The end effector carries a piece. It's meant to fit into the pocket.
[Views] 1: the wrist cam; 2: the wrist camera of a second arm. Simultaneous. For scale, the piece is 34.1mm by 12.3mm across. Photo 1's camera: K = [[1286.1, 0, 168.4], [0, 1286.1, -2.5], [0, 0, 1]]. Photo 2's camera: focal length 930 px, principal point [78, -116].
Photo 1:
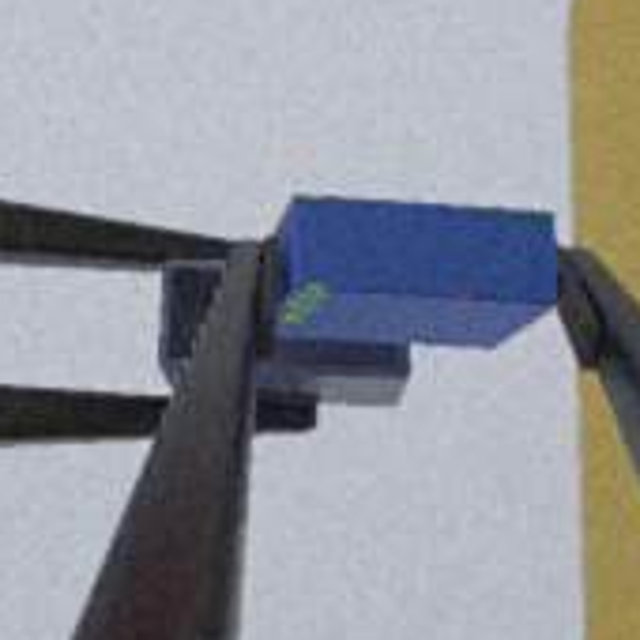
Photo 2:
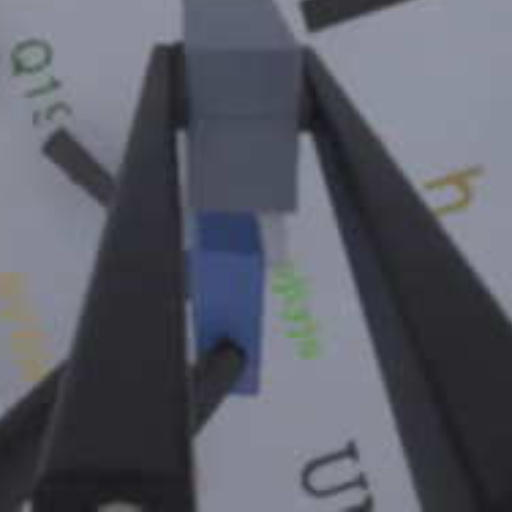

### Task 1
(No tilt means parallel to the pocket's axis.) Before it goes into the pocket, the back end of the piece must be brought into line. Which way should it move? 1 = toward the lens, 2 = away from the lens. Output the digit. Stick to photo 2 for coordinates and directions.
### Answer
1
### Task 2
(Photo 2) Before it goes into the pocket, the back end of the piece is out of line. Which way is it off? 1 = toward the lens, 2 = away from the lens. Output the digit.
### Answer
2
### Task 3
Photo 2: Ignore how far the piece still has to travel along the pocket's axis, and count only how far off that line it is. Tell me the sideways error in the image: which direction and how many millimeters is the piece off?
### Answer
Left, 1.3 mm
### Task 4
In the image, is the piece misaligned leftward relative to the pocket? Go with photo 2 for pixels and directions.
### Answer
Yes
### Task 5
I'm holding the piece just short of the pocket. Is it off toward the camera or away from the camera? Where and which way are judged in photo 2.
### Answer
It's off away from the camera.
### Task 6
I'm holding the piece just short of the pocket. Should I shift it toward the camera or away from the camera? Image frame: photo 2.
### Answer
I should shift it toward the camera.
